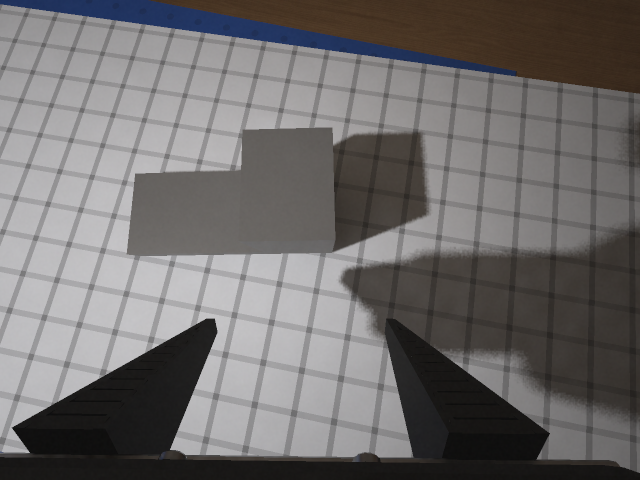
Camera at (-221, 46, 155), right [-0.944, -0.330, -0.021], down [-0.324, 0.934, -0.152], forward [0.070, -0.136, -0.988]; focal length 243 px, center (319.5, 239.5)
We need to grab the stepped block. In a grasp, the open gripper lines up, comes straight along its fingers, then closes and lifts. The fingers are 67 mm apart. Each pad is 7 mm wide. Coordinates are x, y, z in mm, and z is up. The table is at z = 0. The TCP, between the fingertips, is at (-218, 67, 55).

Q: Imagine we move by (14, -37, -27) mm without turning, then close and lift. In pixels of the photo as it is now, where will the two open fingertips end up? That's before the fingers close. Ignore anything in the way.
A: (242, 237) and (368, 236)

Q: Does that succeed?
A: Yes
